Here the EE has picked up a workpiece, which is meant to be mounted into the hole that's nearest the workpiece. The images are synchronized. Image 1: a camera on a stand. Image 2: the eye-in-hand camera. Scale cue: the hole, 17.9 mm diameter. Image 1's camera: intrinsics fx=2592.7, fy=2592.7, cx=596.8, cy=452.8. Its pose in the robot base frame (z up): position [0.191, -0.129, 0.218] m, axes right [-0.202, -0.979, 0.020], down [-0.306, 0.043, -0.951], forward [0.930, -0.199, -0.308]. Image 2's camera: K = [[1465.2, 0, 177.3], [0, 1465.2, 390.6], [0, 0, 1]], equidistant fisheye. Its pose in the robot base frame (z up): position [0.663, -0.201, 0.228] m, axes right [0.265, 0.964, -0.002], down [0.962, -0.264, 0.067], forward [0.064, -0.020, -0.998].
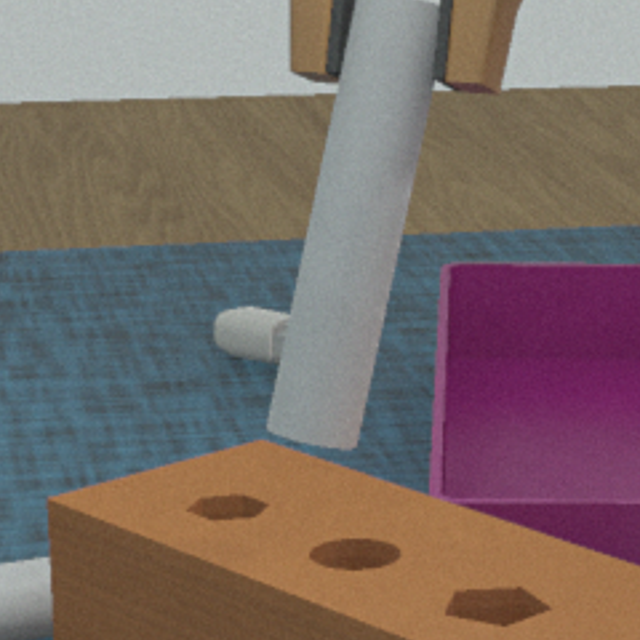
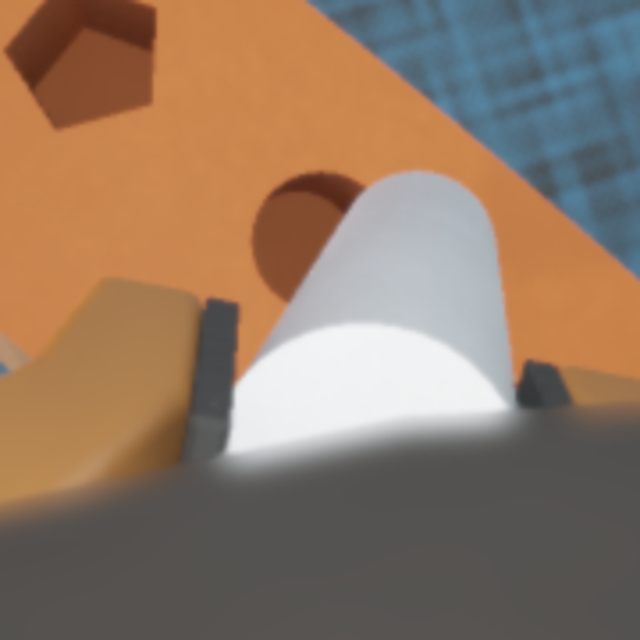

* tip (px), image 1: [311, 437]
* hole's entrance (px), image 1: [355, 554]
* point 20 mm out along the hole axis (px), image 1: [354, 455]
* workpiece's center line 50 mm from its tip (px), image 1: [365, 181]
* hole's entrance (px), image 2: [321, 241]
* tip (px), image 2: [417, 249]
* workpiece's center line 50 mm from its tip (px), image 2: [396, 345]
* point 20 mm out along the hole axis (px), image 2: [338, 235]
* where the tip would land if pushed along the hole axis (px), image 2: [388, 254]
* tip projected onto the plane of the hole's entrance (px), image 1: [313, 549]
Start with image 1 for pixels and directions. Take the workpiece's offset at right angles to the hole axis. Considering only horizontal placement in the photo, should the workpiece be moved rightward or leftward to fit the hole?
It should be moved rightward.
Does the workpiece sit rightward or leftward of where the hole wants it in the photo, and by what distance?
Leftward, 8.1 mm
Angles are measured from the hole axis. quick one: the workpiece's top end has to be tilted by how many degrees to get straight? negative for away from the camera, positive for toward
+9°
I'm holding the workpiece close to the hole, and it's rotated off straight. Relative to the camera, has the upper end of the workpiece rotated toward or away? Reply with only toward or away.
away
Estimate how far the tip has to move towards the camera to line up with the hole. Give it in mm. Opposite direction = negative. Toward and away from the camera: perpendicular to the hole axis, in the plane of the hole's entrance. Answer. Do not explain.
2.9
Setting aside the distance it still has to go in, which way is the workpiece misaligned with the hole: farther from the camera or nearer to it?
Farther
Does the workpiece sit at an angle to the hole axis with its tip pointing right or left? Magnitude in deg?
left, 13°
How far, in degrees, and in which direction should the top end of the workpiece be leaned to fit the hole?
13° to the left
